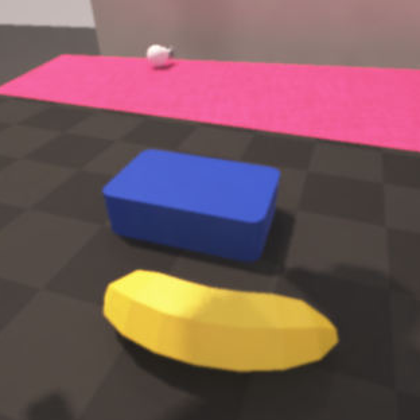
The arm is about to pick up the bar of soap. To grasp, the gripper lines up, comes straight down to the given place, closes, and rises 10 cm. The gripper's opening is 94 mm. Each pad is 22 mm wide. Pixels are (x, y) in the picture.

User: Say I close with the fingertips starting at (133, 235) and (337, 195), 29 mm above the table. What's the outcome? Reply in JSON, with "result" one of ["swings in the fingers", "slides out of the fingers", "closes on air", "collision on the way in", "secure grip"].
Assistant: {"result": "closes on air"}
